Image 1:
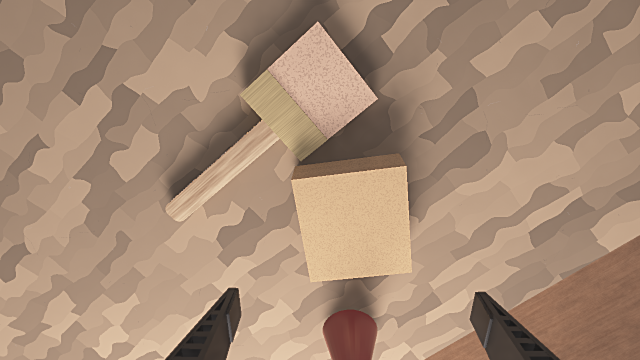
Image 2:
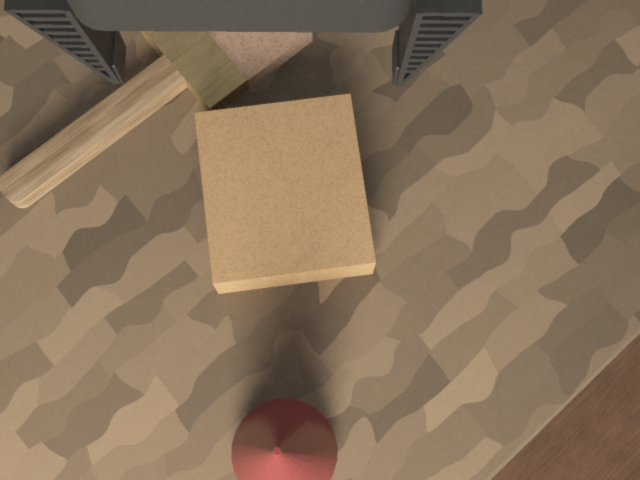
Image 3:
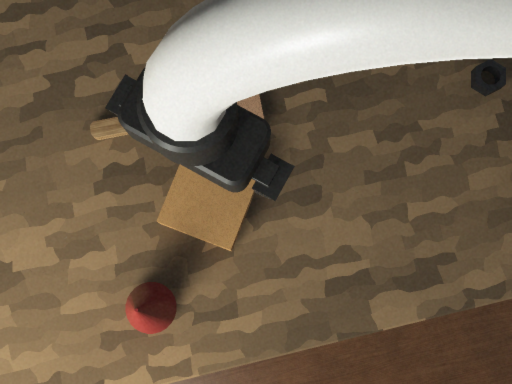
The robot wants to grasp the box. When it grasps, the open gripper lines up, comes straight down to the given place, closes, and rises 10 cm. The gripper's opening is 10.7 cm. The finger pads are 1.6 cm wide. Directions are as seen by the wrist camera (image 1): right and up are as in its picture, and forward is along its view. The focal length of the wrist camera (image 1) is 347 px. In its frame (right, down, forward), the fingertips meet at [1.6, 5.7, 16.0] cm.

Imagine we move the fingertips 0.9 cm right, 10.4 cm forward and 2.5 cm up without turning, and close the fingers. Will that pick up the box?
Yes.

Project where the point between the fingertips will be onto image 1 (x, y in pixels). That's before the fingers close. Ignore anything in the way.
[352, 222]

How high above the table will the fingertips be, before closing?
2.2 cm
